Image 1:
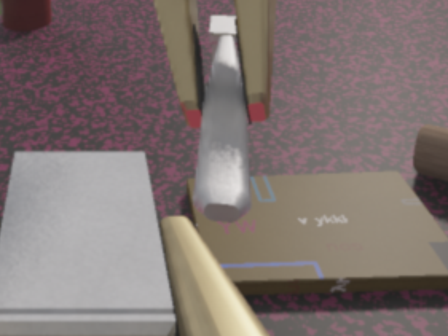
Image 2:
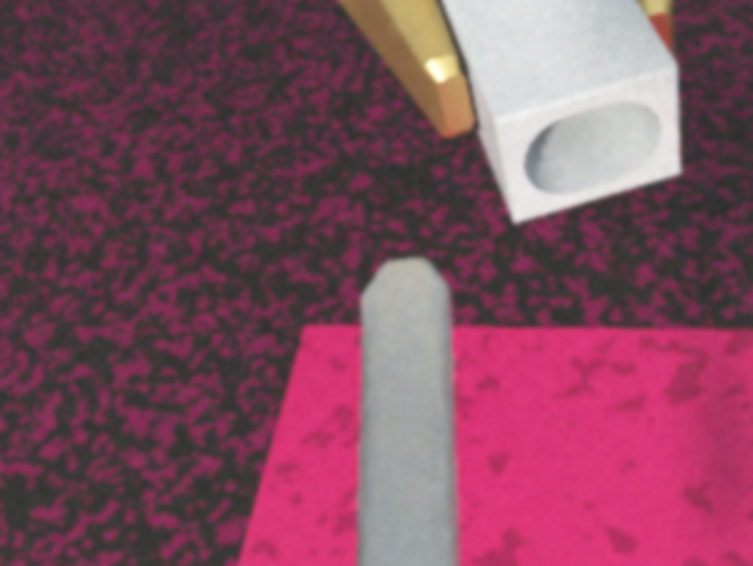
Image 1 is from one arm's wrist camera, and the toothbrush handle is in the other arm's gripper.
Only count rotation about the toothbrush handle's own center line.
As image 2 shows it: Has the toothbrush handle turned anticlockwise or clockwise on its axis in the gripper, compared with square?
Anticlockwise

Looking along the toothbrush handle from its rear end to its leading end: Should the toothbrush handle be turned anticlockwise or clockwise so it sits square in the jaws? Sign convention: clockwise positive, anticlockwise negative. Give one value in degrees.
10.9

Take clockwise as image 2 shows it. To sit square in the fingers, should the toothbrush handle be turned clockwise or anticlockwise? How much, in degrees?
Clockwise, 10.9°

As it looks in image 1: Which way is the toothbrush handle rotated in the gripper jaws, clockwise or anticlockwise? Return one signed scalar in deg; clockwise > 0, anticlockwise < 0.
10.9
